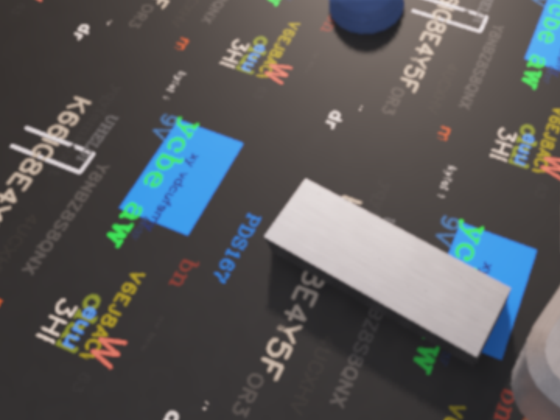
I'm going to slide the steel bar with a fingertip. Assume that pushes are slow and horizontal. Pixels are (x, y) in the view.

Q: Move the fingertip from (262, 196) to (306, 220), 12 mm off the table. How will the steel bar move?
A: It slides along with almost no turn.
